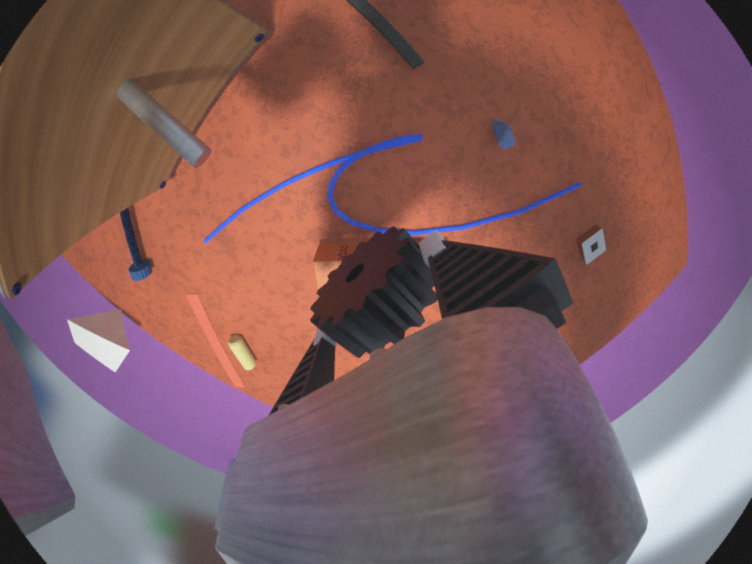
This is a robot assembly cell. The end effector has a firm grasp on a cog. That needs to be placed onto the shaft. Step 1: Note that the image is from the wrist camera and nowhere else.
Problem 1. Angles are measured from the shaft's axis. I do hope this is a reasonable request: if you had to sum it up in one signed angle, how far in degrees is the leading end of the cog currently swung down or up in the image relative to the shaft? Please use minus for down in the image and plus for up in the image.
+3°
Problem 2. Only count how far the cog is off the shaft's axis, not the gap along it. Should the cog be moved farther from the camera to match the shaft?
No
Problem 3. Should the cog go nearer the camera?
Yes
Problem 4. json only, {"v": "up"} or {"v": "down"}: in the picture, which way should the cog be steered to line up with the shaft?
{"v": "down"}
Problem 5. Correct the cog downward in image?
Yes
